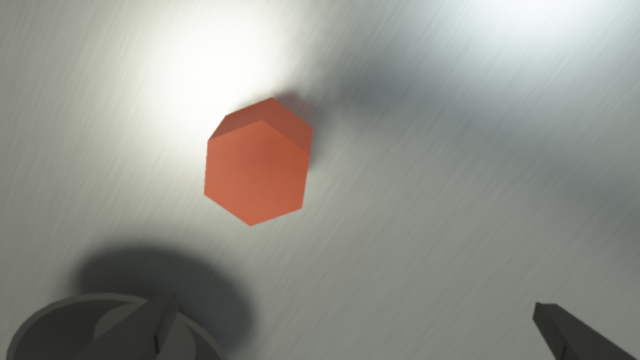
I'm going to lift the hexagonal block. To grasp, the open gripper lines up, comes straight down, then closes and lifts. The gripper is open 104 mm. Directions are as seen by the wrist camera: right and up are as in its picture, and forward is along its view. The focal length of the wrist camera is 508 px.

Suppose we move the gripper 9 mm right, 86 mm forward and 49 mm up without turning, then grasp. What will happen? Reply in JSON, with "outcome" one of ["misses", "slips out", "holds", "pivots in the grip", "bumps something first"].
{"outcome": "bumps something first"}
